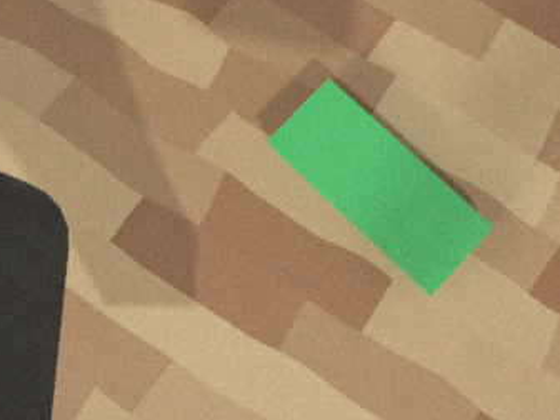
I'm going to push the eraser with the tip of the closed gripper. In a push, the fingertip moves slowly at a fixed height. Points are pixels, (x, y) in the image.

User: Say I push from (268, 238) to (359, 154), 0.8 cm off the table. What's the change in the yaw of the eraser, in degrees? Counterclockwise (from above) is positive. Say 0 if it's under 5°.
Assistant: -43
